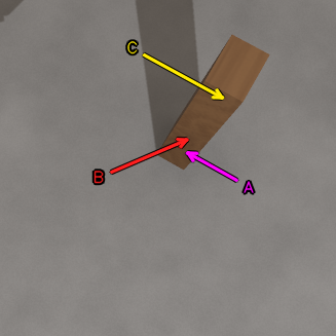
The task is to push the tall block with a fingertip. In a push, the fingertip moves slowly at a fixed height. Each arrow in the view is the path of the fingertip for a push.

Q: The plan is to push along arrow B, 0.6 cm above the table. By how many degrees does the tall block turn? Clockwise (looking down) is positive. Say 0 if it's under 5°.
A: 0
